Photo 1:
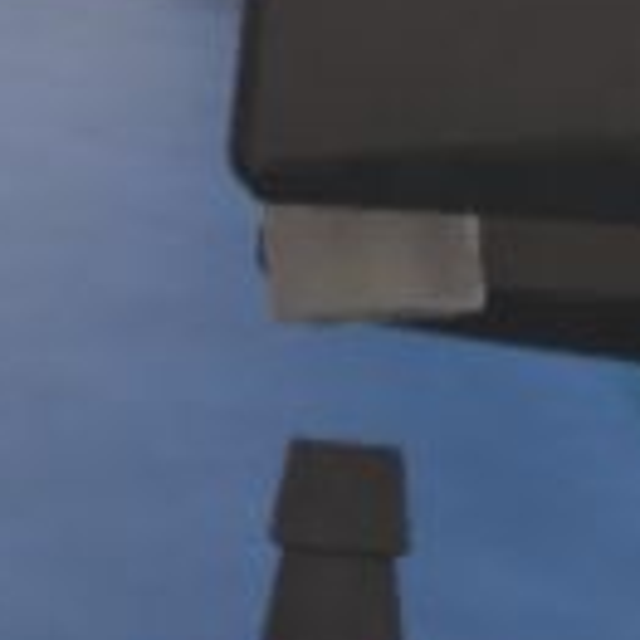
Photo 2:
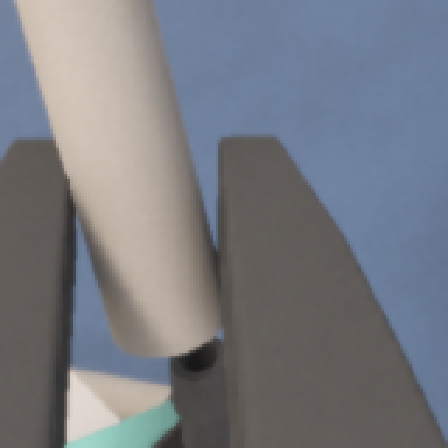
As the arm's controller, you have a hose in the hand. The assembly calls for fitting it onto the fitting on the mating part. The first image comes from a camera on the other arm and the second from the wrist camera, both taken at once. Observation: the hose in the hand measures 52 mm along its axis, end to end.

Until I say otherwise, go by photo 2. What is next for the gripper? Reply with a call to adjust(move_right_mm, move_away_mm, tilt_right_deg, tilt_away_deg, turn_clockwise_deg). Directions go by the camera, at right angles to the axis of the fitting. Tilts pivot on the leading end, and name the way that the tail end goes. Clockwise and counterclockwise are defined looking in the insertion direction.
adjust(2.0, 1.2, 0, -9, 0)
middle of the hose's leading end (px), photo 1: [377, 317]
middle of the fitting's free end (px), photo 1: [346, 442]
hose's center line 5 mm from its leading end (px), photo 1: [369, 236]
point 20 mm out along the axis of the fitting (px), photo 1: [369, 125]
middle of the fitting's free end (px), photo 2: [198, 357]
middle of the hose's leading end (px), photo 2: [171, 321]
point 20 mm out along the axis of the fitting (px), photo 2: [164, 229]
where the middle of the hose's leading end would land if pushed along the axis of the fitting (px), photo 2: [184, 369]
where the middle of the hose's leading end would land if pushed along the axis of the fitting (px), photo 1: [368, 444]
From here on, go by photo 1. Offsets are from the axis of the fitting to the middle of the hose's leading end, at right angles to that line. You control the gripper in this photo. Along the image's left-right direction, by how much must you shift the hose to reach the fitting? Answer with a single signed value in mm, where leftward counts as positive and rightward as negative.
+1 mm
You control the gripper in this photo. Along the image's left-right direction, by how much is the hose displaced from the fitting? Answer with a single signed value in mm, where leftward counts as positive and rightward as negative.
-1 mm
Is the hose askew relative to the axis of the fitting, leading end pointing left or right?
right
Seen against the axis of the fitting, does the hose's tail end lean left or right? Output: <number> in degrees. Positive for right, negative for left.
-9
